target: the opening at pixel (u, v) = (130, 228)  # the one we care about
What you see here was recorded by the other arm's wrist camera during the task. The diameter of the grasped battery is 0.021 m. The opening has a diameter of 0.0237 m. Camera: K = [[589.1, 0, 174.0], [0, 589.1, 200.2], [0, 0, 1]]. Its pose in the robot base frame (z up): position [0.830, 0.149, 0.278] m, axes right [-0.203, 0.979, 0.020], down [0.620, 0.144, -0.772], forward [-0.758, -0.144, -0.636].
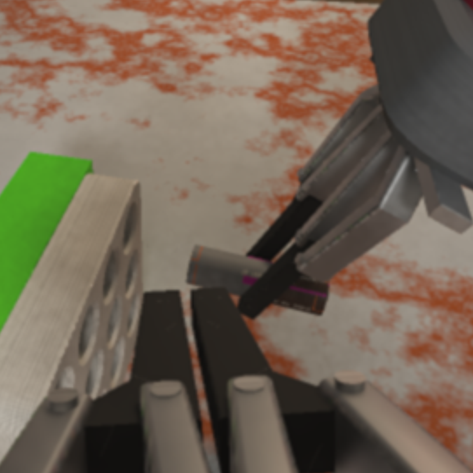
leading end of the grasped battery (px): [190, 263]
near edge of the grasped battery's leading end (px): [188, 264]
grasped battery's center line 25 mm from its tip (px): [237, 275]
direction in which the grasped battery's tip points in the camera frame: [-0.97, -0.21, 0.15]
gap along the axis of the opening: 32.0 mm
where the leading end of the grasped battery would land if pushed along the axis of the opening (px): [131, 254]
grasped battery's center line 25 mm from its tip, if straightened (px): [238, 271]
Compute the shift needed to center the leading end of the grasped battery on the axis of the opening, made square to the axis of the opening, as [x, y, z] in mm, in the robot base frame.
[-0.3, 0.0, 18.4]
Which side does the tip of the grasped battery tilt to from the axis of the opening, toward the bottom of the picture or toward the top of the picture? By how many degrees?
4° up
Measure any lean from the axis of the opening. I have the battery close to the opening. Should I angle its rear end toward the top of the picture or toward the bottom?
Top
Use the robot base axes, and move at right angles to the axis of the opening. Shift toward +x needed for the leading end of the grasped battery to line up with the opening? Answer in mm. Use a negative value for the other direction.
-0.3
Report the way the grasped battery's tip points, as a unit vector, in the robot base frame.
[-0.05, -1.00, 0.05]
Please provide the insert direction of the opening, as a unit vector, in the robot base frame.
[0.00, -1.00, 0.00]
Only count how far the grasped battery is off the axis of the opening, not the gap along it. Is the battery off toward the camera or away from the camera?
away from the camera
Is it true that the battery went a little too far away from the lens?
Yes
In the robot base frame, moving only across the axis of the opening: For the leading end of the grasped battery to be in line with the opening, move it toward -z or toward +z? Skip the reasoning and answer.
+z
